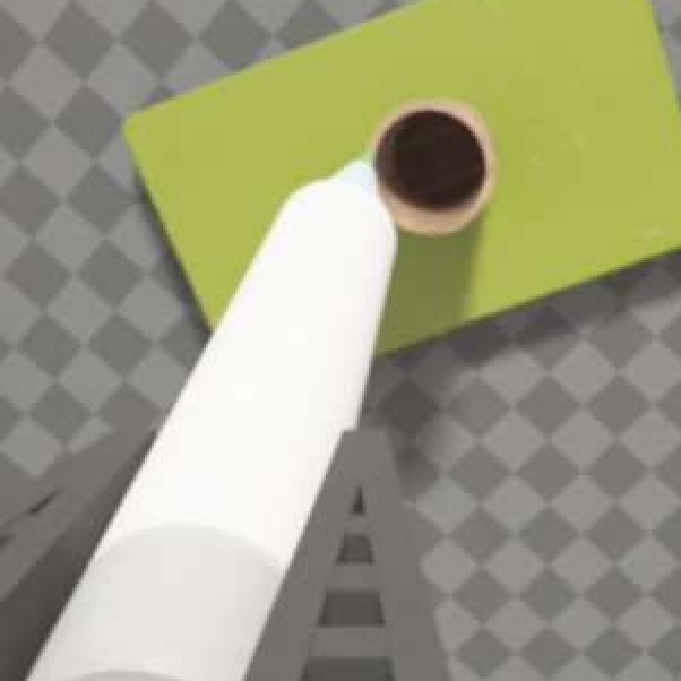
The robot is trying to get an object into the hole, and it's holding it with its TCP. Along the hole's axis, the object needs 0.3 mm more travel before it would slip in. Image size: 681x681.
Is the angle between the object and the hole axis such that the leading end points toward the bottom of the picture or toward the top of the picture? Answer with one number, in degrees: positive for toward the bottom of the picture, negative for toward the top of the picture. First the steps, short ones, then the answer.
Leading end at [366, 160]
50 mm back along its center line: [325, 268]
If it were straight, that would be at [317, 185]
The difference has a component of 84.4 px toward the bottom of the picture
At about 7.89 px/mm, that's 84.4 / 7.89 = 10.7 mm
Its back end leans asin(10.7 / 50) = 12° that way, so its leading end points toward the top of the picture
Final answer: -12
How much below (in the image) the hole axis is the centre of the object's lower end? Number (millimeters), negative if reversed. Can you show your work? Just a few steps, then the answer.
Leading end at [366, 160], hole at [430, 168]
Gap along the axis ≈ 0.3 mm
Pushed straight in, it lands at [366, 159]
Its miss has a component of 8.1 px toward the top of the picture
Scale that way ≈ 5.92 px/mm
Offset = 8.1 / 5.92 = 1.4 mm
Final answer: -1.4
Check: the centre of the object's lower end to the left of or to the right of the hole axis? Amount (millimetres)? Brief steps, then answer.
Leading end at [366, 160], hole at [430, 168]
Gap along the axis ≈ 0.3 mm
Pushed straight in, it lands at [366, 159]
Its miss has a component of 63.5 px left
Scale that way ≈ 5.75 px/mm
Offset = 63.5 / 5.75 = 11.0 mm
Final answer: left, 11.0 mm
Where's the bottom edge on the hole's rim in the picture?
[431, 225]
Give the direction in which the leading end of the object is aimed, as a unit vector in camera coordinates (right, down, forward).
[0.00, -0.51, 0.86]
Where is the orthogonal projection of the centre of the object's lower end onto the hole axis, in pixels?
[429, 168]
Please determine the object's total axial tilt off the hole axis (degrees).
12 deg
